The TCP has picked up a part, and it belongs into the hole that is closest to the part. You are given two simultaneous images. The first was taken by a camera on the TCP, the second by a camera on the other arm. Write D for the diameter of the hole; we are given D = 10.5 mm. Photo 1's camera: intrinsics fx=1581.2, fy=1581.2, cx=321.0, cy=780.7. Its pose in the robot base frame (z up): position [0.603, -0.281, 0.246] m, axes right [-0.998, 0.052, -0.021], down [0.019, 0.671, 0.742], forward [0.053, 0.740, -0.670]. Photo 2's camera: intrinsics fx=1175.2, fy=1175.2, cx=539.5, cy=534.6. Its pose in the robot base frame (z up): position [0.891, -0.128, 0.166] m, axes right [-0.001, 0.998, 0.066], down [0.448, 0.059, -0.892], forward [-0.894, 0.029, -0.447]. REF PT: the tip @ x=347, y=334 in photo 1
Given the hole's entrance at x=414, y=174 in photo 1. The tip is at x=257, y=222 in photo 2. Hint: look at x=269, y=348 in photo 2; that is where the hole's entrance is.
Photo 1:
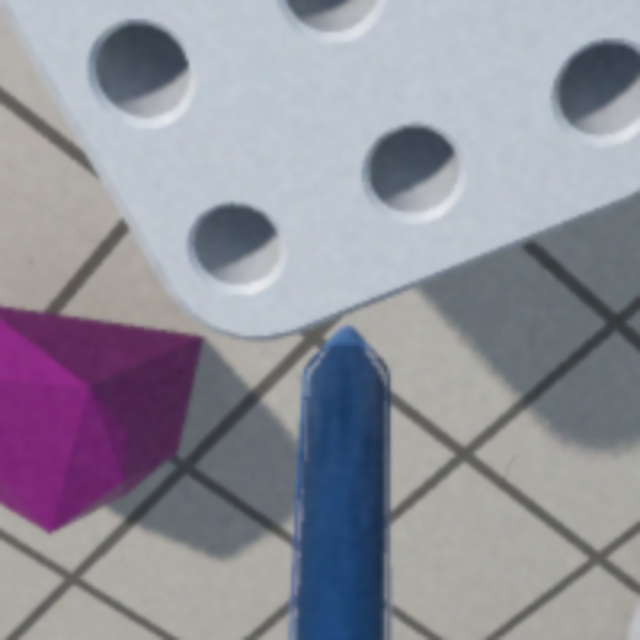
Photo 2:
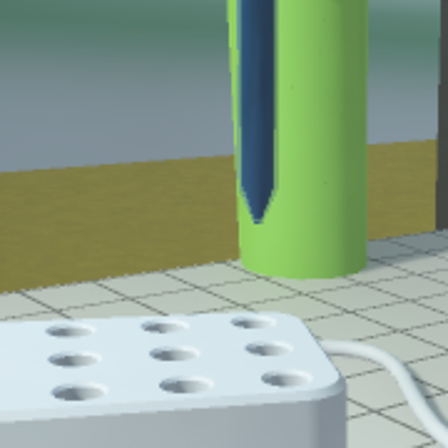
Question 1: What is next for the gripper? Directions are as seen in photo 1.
Swing the part's rear end 2 degrees closer to the camera, pivoting on its tip. Shift the part 7.4 mm right. Then push it straight in.
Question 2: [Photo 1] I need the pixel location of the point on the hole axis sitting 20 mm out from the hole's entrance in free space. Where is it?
x=417, y=264
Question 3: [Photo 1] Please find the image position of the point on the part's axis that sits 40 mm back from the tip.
x=340, y=605
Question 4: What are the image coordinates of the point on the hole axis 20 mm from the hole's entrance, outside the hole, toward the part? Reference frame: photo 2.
x=266, y=270
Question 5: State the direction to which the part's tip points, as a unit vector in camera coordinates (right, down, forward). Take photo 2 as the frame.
[-0.11, 0.89, 0.45]
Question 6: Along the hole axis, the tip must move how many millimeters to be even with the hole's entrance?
33.3 mm
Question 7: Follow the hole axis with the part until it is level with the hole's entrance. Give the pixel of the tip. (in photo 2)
x=263, y=357
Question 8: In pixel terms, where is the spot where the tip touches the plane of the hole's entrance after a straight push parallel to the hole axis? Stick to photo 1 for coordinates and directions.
x=350, y=177
